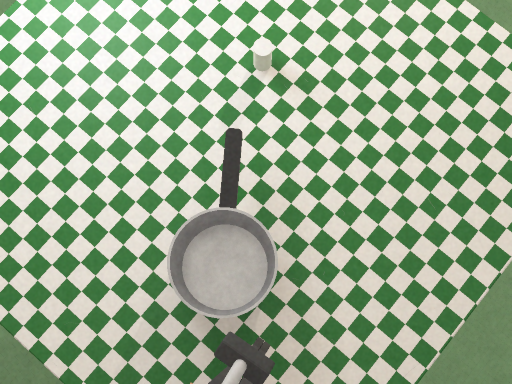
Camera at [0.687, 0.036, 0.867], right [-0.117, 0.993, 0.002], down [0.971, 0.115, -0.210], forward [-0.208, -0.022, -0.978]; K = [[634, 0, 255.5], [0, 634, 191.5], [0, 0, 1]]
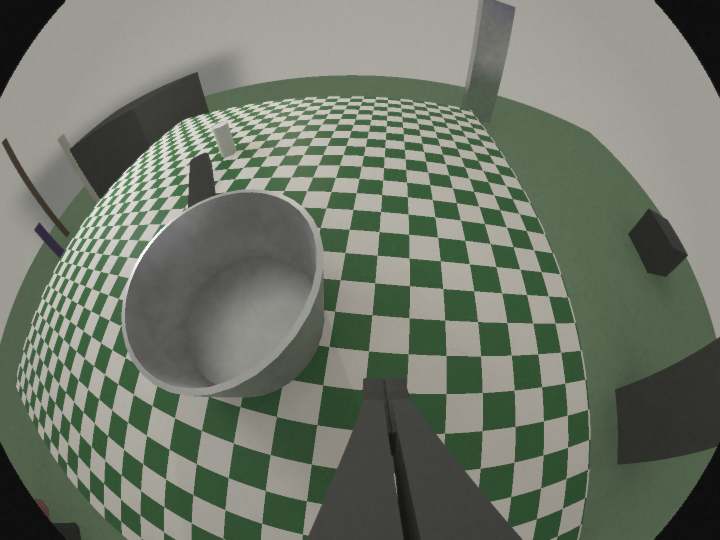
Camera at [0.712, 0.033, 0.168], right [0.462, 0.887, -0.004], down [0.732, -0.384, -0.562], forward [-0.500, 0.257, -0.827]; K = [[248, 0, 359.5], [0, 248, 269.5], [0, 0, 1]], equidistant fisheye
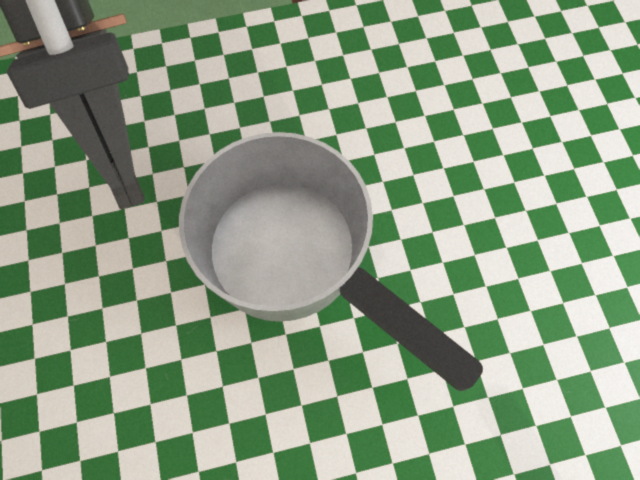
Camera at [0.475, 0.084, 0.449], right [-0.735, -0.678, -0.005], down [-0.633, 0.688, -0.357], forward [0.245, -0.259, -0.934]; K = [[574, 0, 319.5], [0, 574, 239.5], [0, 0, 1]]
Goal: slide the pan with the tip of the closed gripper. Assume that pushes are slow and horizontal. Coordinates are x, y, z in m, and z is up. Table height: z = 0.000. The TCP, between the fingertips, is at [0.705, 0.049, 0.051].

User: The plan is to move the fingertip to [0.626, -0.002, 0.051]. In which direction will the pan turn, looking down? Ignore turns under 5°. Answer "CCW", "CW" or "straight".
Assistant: straight

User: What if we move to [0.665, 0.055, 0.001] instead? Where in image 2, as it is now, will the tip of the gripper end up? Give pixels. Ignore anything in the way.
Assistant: [357, 342]

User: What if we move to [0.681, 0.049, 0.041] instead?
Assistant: [359, 351]

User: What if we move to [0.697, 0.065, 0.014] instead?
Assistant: [394, 372]
